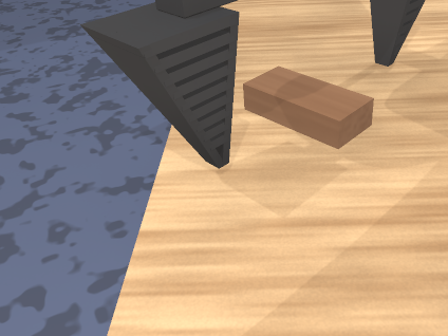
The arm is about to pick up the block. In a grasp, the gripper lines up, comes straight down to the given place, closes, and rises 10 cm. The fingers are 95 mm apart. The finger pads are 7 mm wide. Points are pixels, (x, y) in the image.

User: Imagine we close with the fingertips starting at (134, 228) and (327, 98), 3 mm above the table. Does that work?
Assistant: Yes.
